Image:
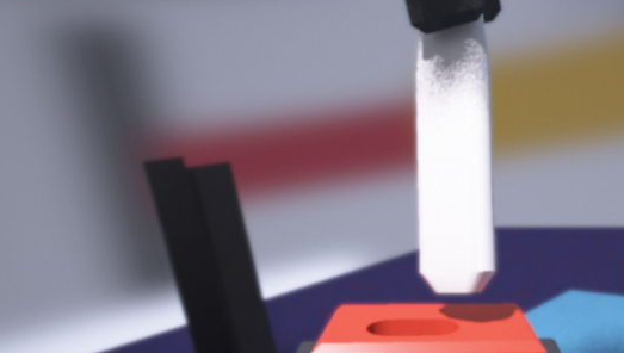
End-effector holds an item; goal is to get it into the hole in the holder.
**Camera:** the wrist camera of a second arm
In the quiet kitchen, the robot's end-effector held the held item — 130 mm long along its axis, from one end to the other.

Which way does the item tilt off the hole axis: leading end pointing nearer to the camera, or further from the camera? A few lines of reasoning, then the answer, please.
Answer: If it were straight, the item would be seen about 75° from end-on
It's seen about 89° from end-on
Its rear end leans 89 - 75 = 14° further from the camera, so its leading end points nearer to the camera
So: Nearer

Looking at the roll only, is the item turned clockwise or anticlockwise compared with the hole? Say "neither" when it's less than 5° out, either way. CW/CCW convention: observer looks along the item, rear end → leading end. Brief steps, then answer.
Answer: Across its leading end, its midline runs from (437, 292) to (479, 292)
Matched to the hole, that would run from (433, 293) to (482, 291)
So it's rolled about 35° clockwise
So: Clockwise

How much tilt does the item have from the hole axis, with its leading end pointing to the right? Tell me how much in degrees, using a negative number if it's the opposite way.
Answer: 1

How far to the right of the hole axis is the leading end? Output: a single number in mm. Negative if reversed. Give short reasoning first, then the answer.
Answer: Leading end at (457, 292), hole at (413, 327)
Gap along the axis ≈ 6.8 mm
Pushed straight in, it lands at (457, 325)
Its miss has a component of 44.6 px to the right
Scale that way ≈ 5.03 px/mm
Offset = 44.6 / 5.03 = 8.9 mm
So: 8.9

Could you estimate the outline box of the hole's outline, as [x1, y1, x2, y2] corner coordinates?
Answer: [366, 318, 459, 336]

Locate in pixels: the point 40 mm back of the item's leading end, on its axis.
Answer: (452, 95)

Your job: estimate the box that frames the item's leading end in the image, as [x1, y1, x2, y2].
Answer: [435, 291, 480, 292]

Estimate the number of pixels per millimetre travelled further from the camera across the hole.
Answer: 1.7
